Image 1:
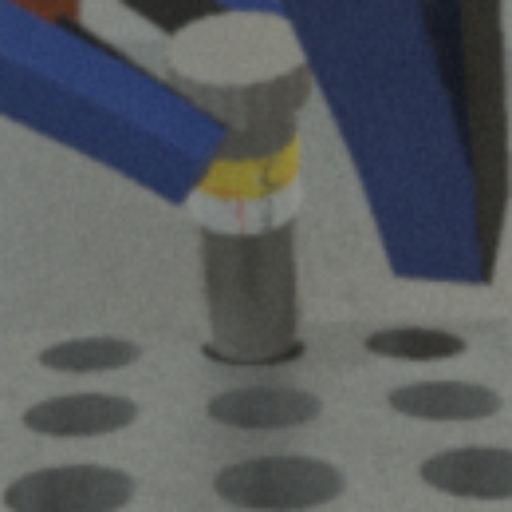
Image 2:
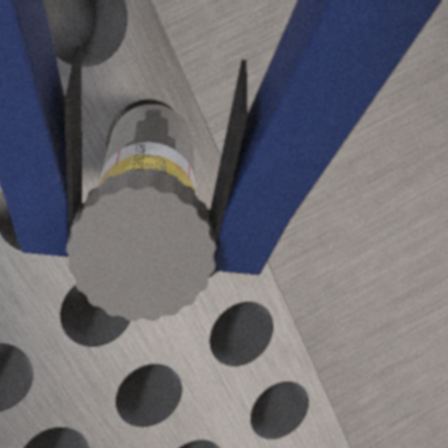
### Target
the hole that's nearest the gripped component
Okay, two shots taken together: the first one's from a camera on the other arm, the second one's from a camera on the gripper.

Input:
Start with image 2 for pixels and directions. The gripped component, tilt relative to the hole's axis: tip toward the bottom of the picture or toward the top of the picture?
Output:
up

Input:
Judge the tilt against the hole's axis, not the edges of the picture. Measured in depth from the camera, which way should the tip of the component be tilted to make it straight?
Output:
Toward the camera

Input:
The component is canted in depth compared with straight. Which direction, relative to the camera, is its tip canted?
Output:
Away from the camera

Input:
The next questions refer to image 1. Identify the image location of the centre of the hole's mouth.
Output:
(253, 348)

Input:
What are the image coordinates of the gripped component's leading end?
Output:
(253, 330)

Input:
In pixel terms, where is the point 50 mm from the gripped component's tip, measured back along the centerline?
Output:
(241, 119)

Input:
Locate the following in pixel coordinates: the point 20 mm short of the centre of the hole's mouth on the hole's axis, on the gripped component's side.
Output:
(253, 252)

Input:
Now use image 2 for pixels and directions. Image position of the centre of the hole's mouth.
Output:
(146, 142)

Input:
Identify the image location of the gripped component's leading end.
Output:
(151, 145)

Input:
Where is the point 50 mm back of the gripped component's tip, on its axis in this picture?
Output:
(143, 223)

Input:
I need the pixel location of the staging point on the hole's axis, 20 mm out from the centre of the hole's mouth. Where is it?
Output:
(176, 156)

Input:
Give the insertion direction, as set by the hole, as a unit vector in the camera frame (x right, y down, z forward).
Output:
[-0.30, -0.37, 0.88]

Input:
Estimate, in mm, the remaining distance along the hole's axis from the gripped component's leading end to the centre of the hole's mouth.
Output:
3.9 mm

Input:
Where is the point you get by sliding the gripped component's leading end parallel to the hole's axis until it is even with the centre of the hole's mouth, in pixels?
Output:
(146, 142)

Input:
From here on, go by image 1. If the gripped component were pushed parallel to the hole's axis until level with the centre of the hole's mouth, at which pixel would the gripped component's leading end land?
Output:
(254, 348)

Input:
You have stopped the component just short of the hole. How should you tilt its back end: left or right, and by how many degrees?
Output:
Right, 2.8°

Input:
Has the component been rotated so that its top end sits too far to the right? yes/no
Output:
no

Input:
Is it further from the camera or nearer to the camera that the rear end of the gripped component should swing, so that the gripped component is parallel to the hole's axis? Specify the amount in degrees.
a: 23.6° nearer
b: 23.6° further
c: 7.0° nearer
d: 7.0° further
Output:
b

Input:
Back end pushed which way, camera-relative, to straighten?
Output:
Away from the camera.
